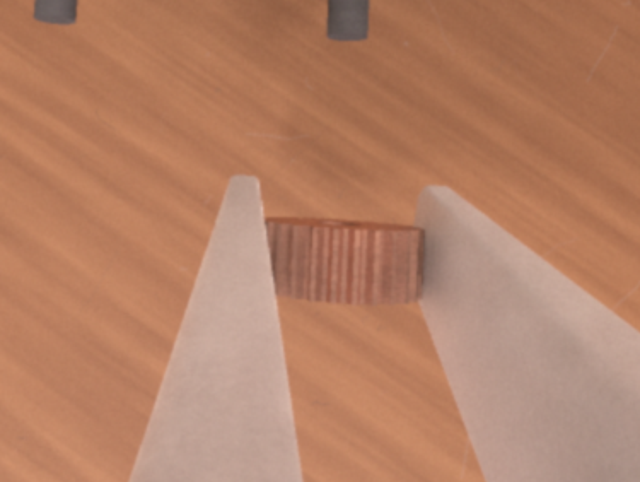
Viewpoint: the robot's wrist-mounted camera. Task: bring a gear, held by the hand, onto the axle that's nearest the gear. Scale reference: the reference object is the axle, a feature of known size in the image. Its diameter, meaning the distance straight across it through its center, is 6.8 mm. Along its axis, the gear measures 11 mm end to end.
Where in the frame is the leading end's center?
(338, 223)
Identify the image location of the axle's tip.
(347, 37)
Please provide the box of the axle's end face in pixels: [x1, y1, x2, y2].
[326, 32, 367, 41]
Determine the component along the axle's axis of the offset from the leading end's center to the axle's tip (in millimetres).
30.4
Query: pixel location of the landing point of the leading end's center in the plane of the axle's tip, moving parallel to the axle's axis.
(346, 36)
